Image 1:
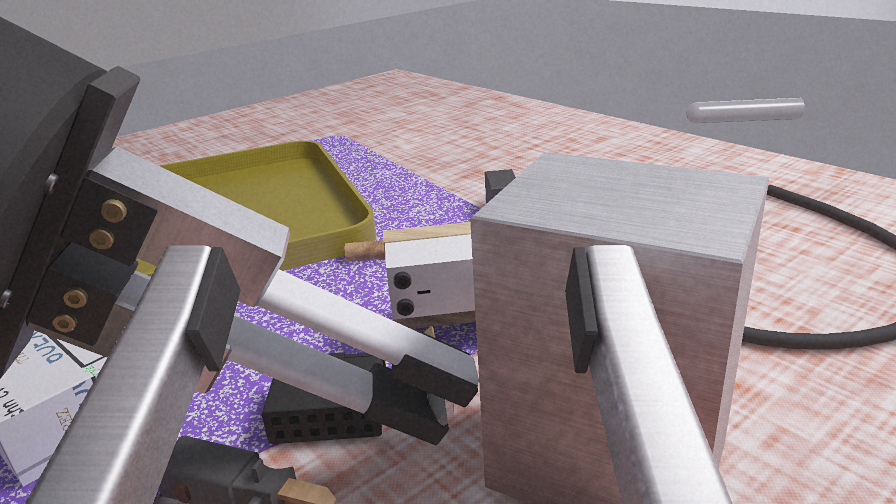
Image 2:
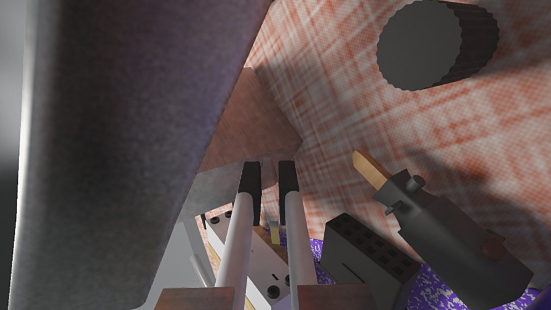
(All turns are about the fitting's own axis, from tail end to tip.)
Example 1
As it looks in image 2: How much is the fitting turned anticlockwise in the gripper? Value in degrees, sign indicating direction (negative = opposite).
-16.2

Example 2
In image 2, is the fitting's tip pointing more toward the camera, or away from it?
away

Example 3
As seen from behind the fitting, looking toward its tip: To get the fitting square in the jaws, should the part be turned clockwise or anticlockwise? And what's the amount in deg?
anticlockwise, 16.2°
